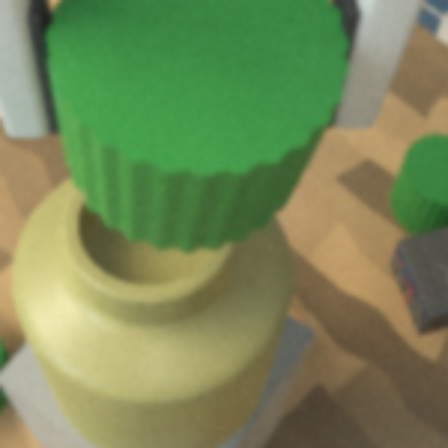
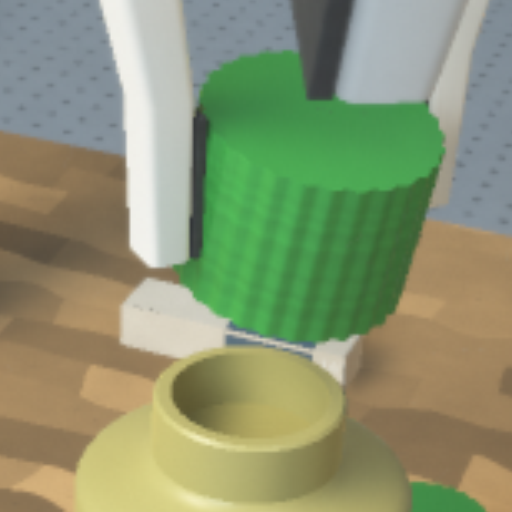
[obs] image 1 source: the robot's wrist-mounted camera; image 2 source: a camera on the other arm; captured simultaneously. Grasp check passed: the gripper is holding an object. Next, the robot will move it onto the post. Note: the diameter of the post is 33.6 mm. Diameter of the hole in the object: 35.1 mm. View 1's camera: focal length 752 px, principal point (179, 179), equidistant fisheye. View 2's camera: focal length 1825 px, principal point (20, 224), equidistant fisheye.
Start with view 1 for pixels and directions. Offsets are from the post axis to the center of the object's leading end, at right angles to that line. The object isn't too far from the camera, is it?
Yes, it is.
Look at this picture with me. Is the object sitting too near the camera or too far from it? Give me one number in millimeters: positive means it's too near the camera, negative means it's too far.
-2.1 mm
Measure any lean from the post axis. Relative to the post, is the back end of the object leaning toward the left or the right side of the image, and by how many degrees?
Toward the right side, 3 degrees
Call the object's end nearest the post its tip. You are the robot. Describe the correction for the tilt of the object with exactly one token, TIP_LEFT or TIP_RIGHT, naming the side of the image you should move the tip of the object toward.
TIP_RIGHT
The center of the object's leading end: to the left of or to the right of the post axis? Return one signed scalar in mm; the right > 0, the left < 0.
6.6
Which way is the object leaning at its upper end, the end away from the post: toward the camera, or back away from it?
Toward the camera
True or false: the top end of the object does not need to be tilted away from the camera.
False
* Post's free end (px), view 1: (149, 220)
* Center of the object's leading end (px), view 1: (185, 137)
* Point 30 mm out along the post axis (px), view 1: (144, 119)
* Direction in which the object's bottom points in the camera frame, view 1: [-0.06, 0.40, 0.91]
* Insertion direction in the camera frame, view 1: [0.00, 0.57, 0.82]
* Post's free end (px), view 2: (250, 393)
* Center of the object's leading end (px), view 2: (286, 265)
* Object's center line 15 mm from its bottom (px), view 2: (304, 192)
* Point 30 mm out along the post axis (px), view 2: (260, 237)
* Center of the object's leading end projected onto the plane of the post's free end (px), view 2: (277, 379)
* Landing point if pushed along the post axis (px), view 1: (184, 210)
